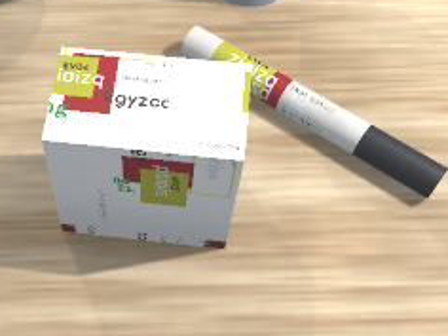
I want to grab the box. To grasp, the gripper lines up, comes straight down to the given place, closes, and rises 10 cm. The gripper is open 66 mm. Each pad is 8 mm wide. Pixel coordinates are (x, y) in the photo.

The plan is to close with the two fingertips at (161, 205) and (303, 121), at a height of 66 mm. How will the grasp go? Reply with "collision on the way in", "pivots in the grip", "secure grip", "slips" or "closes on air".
slips
